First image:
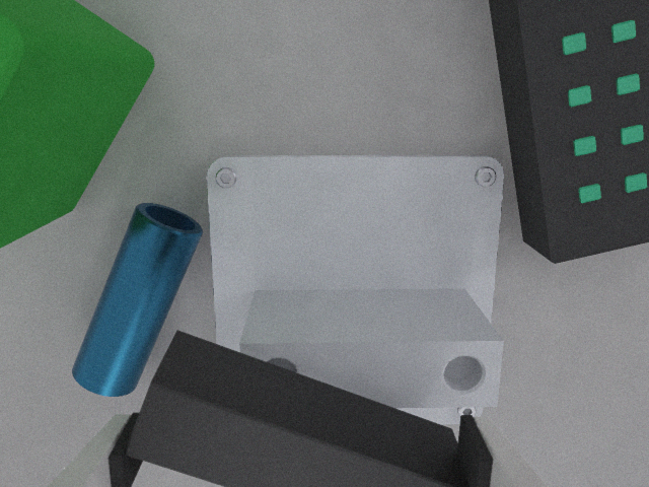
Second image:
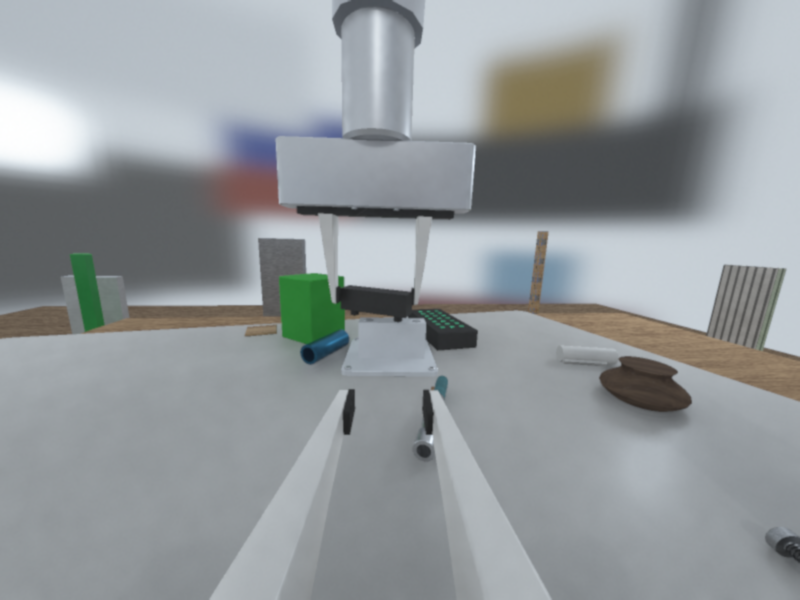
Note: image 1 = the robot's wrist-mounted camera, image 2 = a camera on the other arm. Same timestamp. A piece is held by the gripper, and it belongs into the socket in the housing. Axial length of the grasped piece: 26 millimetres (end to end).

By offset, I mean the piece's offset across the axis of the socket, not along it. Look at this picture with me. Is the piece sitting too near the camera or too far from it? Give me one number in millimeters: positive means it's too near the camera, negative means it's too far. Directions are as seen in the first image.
-1.5 mm

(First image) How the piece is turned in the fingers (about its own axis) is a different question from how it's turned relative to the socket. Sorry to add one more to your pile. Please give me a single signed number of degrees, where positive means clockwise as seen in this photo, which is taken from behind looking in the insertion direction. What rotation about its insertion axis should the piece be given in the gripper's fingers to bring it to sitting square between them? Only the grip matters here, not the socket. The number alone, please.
-22

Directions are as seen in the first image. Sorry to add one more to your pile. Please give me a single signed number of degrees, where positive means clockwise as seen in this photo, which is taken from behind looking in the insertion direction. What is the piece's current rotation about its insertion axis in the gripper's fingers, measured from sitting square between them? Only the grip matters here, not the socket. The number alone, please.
22

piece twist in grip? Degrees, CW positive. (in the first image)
+22°

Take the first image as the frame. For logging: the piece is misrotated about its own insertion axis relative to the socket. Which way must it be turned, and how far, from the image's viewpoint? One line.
counterclockwise 23 degrees

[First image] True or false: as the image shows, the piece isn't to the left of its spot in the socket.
False

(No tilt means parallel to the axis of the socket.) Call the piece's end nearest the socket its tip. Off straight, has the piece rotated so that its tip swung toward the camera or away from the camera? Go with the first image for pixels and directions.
Toward the camera
